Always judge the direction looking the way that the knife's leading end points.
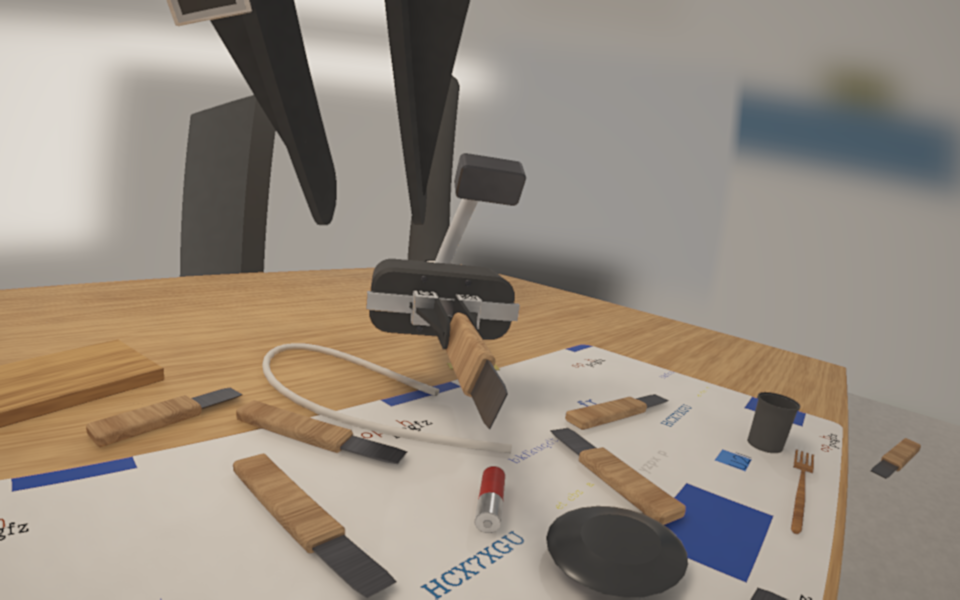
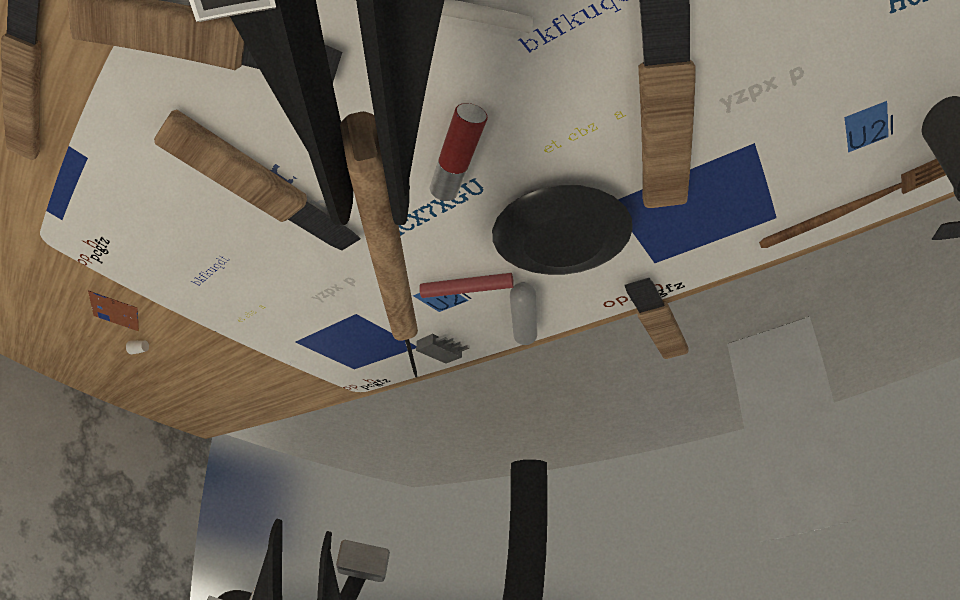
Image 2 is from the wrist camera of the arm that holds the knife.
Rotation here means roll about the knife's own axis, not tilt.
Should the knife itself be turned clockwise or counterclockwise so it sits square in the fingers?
Clockwise
